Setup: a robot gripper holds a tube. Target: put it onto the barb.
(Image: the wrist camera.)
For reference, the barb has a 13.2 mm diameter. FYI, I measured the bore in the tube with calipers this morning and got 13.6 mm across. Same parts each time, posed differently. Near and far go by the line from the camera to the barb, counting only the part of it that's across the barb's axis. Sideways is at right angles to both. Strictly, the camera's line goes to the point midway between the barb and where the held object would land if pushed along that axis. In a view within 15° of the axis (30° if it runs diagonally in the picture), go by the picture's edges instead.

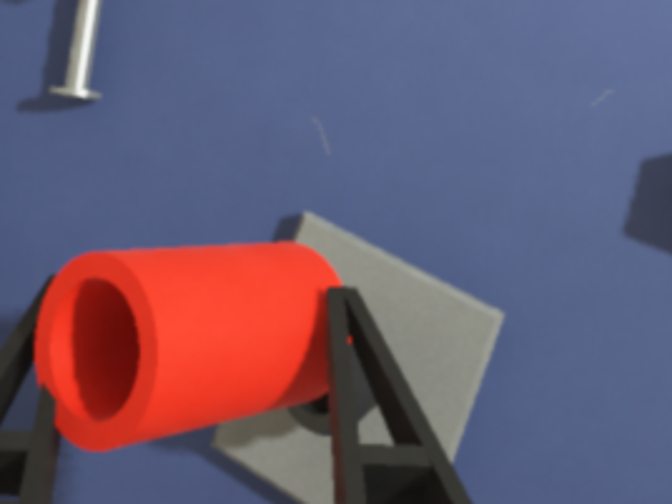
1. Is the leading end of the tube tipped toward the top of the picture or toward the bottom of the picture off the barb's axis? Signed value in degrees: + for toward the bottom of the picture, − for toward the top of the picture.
9.0
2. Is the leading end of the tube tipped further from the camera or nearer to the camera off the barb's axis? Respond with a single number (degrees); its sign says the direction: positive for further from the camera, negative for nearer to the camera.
-19.5
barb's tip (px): (316, 388)

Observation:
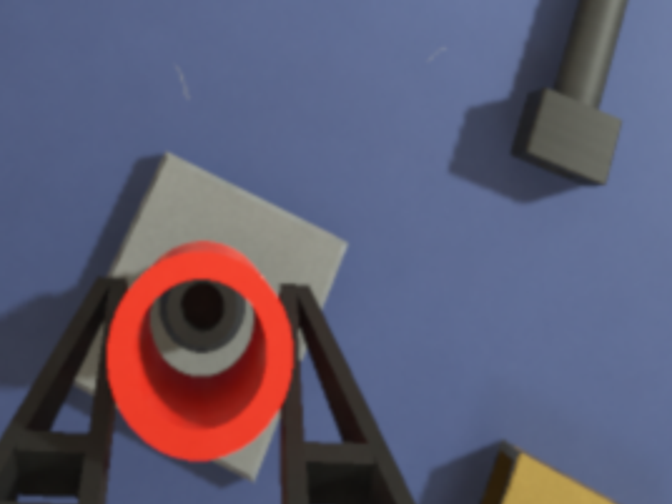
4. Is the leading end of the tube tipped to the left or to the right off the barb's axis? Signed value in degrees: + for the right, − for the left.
0.0
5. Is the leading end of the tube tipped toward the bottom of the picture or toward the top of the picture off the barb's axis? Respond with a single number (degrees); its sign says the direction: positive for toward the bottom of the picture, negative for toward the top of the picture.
0.0
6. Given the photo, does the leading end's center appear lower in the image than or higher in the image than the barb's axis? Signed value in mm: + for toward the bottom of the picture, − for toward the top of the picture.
0.0
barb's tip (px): (202, 306)

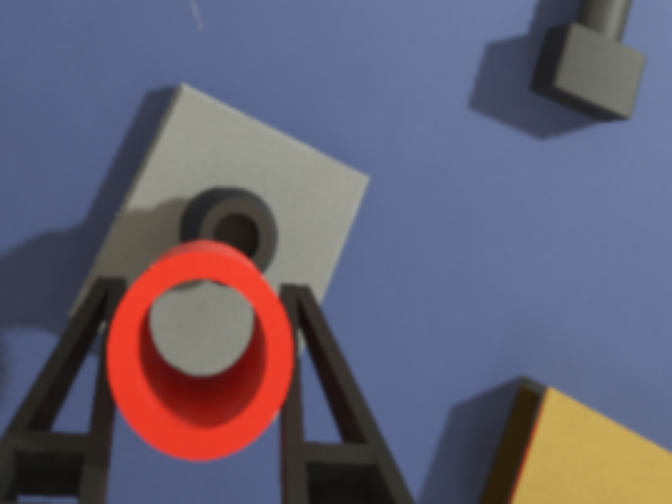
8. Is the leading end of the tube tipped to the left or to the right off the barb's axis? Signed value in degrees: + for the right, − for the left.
5.5
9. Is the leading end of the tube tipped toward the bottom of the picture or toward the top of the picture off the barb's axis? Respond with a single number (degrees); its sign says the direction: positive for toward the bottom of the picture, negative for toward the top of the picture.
1.3
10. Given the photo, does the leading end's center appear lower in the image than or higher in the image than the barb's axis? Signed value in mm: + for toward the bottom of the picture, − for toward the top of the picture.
9.5
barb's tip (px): (236, 238)

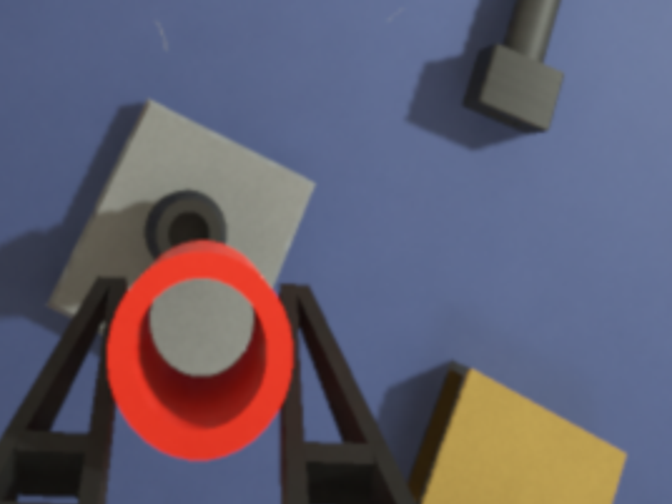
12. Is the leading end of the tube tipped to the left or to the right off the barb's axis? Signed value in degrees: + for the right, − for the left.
4.6
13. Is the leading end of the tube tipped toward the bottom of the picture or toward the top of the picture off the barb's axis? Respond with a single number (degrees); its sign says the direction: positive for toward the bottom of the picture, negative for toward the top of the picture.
0.0
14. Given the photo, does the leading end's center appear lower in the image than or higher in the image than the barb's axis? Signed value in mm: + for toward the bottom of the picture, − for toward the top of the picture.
9.6
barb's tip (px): (188, 233)

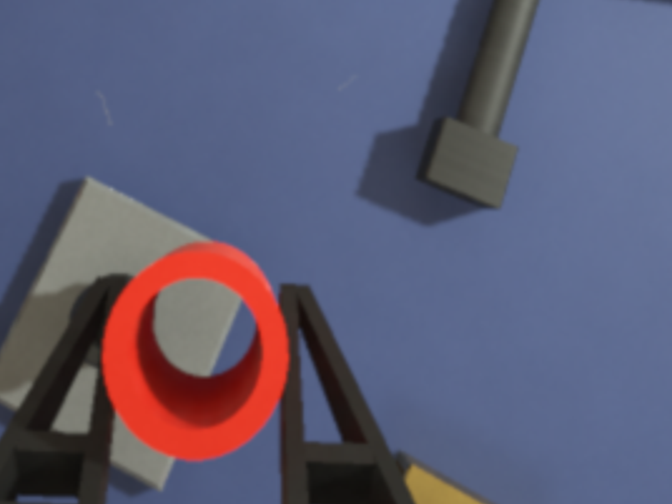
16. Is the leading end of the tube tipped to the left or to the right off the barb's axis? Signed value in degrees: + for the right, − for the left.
1.4
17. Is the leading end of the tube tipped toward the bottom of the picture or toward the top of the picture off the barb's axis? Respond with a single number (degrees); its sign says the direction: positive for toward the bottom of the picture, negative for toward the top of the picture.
0.1
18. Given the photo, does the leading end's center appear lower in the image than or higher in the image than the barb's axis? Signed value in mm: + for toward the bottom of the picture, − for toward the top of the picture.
-3.8
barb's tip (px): (106, 326)

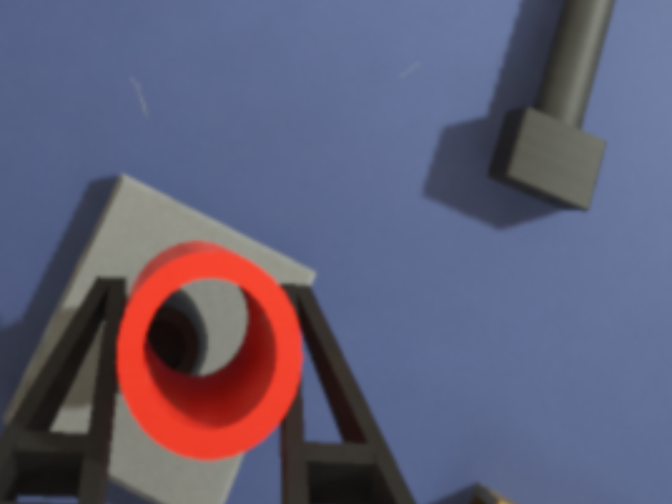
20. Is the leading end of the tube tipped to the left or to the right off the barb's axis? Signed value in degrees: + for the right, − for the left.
0.0
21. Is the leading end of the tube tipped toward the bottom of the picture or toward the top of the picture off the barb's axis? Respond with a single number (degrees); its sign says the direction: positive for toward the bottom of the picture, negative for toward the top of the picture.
0.0
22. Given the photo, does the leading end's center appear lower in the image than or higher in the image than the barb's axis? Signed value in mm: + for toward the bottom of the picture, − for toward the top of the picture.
-3.9
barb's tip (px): (160, 347)

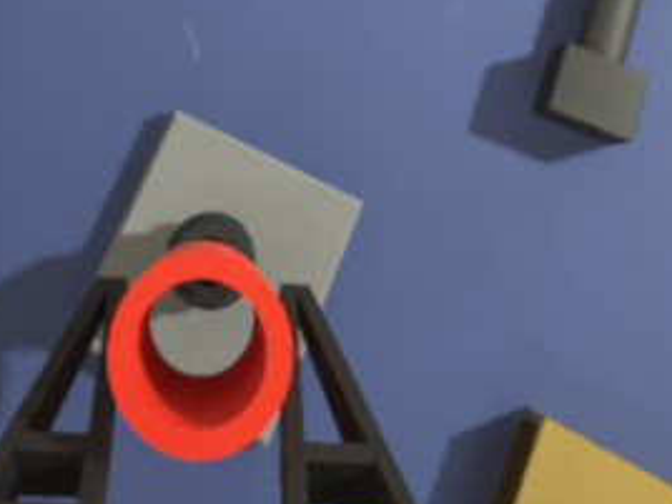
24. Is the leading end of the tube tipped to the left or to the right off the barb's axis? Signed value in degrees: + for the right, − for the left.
-2.0
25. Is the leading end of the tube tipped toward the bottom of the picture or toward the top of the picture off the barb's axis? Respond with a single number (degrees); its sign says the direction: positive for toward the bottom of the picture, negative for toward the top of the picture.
-0.2
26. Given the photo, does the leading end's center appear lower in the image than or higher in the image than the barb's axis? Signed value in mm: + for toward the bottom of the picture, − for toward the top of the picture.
6.4
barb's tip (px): (209, 261)

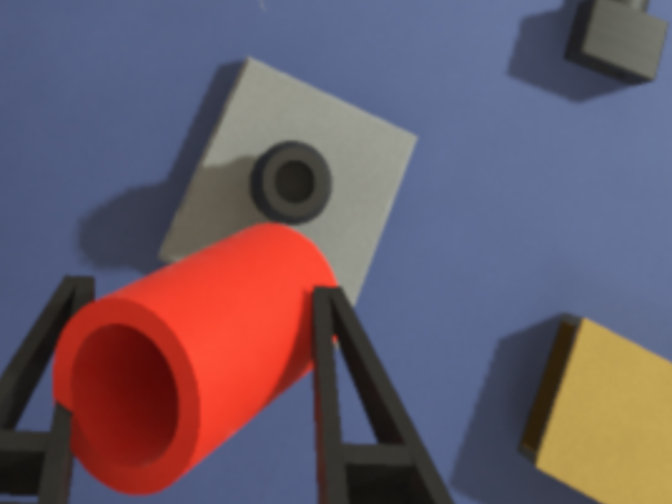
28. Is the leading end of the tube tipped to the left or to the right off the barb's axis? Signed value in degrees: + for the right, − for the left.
30.3
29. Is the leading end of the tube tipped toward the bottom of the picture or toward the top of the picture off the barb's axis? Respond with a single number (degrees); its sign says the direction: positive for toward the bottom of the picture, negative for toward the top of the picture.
-11.1
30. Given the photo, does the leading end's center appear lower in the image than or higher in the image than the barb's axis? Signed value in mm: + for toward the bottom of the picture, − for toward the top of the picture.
14.9
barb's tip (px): (294, 181)
